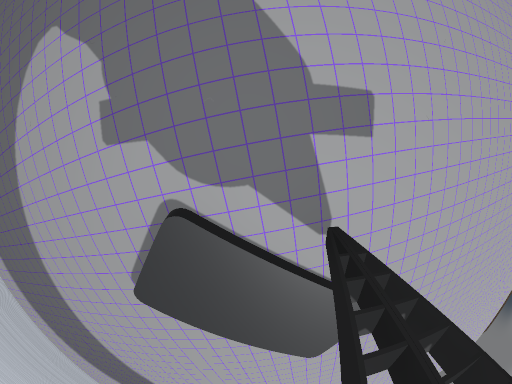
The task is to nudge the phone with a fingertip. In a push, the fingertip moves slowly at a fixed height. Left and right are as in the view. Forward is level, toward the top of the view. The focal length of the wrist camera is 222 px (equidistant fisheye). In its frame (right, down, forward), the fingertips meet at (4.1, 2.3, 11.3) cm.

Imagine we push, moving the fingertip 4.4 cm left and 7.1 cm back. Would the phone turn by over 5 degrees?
No.

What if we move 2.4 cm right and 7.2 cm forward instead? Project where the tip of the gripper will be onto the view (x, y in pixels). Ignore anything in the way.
(387, 99)

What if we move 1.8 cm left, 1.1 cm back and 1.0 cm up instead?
(301, 265)
